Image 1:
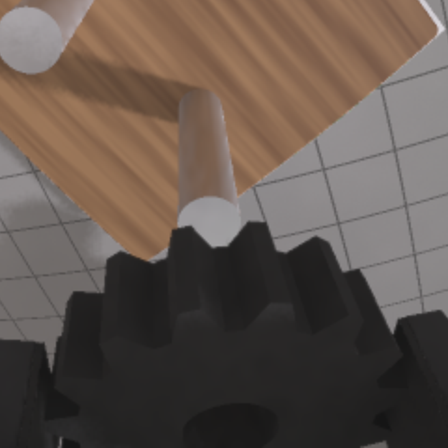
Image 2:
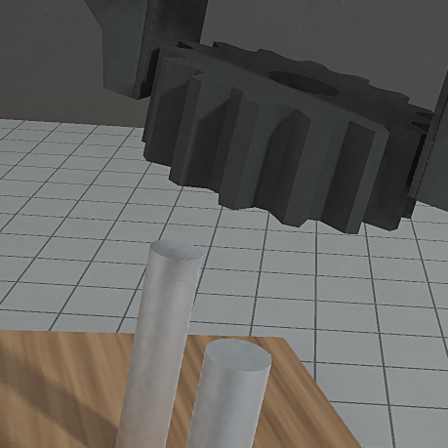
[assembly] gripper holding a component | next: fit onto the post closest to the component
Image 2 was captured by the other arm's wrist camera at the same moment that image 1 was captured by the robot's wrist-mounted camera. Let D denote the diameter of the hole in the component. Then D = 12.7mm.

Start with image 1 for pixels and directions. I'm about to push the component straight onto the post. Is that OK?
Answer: No. Tilt the component's tail end 3.0° to the left, pivoting on its leading end. Then guide it straight on.
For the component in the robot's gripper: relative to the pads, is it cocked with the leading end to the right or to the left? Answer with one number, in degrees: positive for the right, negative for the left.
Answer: 0.0
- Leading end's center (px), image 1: (218, 347)
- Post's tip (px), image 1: (209, 223)
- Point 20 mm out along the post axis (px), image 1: (214, 286)
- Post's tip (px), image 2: (238, 354)
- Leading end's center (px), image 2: (278, 174)
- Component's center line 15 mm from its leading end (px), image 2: (301, 90)
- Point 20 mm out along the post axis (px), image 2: (260, 255)
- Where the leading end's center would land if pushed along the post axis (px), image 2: (239, 354)
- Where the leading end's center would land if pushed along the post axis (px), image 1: (209, 223)
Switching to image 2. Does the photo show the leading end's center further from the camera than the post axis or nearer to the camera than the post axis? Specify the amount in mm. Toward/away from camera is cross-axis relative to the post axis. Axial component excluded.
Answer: 0.0 mm
